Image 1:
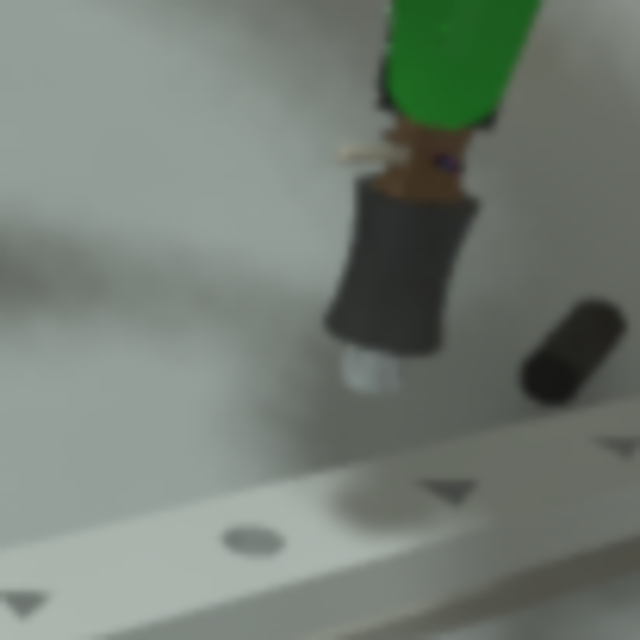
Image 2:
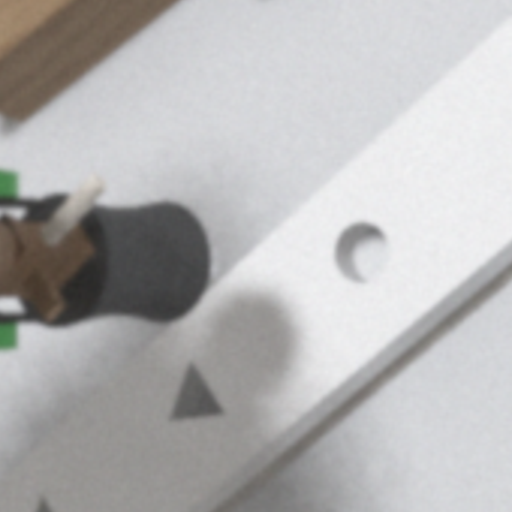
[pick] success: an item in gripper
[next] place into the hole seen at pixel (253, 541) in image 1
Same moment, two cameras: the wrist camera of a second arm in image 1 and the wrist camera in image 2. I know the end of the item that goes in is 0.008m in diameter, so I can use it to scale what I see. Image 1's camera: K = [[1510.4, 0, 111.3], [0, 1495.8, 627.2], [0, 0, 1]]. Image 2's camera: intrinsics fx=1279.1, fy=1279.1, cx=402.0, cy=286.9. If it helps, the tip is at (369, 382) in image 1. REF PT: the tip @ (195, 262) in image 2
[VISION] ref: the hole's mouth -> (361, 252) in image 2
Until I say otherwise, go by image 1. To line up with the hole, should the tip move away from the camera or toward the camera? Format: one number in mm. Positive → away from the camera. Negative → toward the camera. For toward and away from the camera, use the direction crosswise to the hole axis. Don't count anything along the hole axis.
-3
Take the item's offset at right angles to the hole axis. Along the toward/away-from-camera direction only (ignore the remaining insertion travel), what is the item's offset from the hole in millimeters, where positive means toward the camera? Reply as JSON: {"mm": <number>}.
{"mm": -3}
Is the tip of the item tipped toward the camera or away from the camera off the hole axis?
toward
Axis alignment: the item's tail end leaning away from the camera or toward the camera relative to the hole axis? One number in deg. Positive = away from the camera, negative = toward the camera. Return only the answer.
3
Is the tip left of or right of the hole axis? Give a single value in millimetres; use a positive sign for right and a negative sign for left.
13
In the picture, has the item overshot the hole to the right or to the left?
It has overshot to the right.
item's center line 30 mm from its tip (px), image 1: (428, 153)
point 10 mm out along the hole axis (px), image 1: (260, 476)
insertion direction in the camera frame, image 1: [-0.04, 0.84, 0.53]
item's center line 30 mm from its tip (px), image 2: (26, 260)
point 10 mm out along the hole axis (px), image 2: (330, 248)
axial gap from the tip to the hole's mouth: 24 mm
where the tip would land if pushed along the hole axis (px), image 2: (284, 270)
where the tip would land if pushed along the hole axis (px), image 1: (346, 541)
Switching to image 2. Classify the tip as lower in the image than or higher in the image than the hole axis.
lower
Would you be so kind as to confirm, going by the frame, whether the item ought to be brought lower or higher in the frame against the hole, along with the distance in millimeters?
Higher, 4 mm
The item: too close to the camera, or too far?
Too far
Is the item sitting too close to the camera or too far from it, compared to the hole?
Too far
